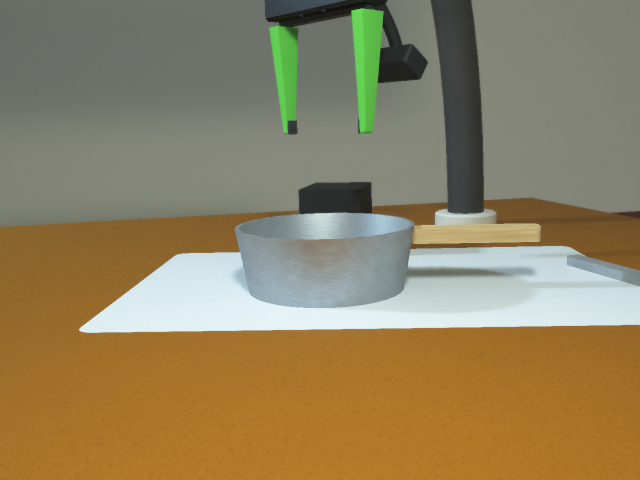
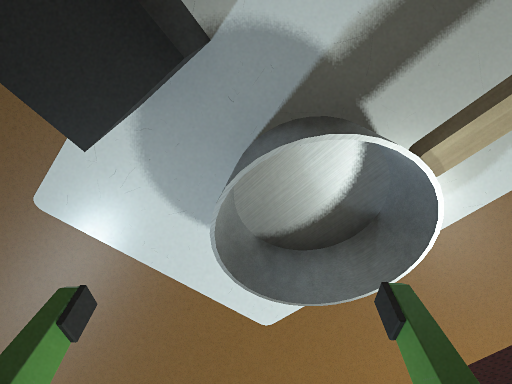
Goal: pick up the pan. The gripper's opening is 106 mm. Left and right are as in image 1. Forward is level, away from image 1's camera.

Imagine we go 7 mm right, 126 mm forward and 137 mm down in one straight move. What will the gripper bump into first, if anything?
The box
